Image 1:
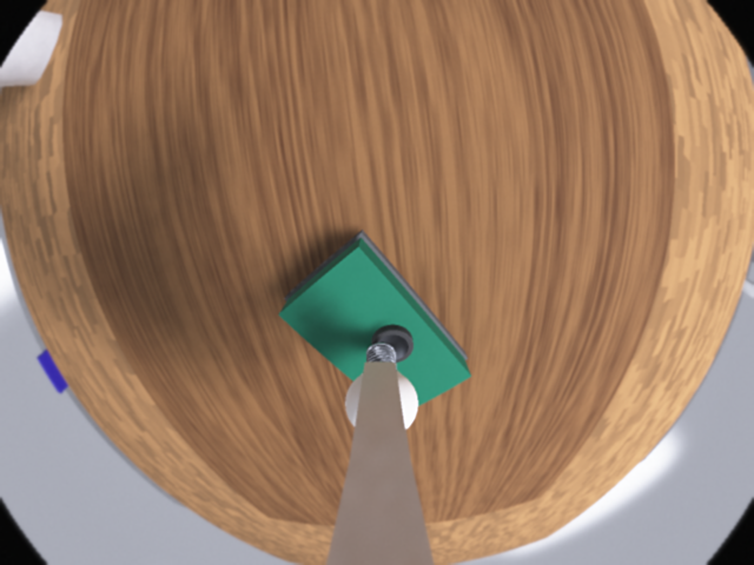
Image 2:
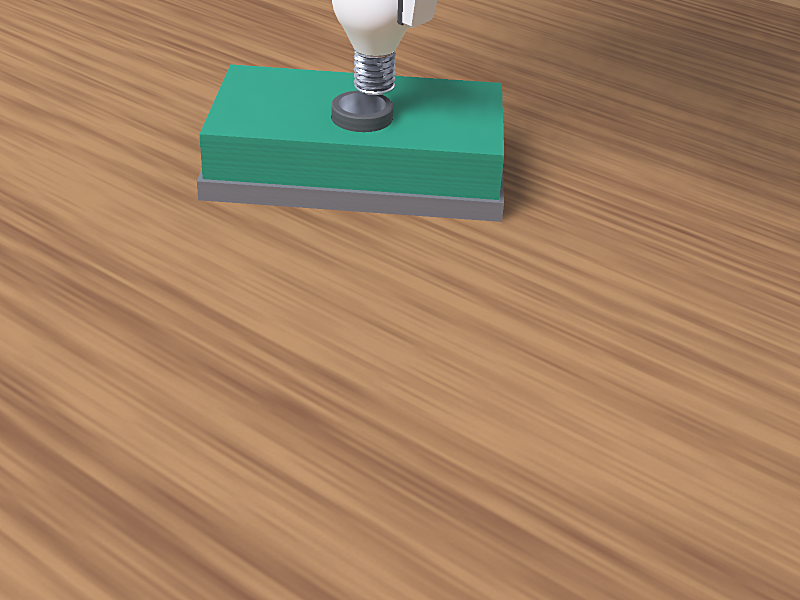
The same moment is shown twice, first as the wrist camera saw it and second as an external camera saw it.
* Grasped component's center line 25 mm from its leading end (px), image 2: (375, 2)
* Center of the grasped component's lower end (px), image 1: (380, 353)
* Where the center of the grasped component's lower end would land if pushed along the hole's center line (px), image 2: (374, 98)
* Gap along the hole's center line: 3.7 mm
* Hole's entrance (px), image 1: (392, 347)
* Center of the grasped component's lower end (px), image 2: (374, 86)
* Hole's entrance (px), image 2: (362, 103)
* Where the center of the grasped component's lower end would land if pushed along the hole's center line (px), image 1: (380, 348)
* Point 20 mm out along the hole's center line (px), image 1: (394, 381)
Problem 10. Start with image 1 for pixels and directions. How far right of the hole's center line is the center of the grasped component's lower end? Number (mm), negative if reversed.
-4.9
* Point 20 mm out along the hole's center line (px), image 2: (364, 37)
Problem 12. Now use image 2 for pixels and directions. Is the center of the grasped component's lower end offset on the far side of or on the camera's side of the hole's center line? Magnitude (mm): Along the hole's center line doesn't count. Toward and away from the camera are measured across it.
Far side, 3.6 mm
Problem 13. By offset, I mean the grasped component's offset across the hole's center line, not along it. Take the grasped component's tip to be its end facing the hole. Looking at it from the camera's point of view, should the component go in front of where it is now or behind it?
front
